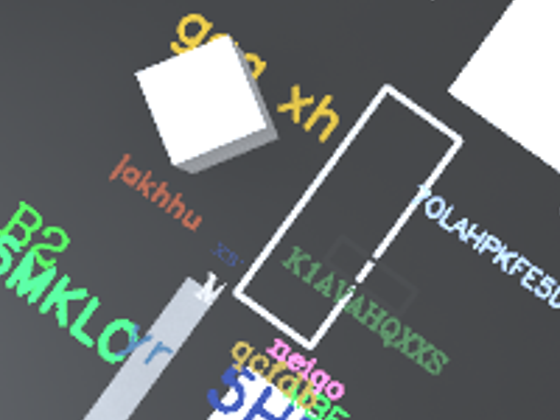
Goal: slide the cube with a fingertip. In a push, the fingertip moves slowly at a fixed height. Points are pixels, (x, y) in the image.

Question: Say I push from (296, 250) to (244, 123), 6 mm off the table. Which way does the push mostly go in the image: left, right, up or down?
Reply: up

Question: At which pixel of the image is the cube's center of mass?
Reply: (209, 106)

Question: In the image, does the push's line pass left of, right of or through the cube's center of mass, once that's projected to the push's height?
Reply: Right of it

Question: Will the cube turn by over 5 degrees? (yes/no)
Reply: yes
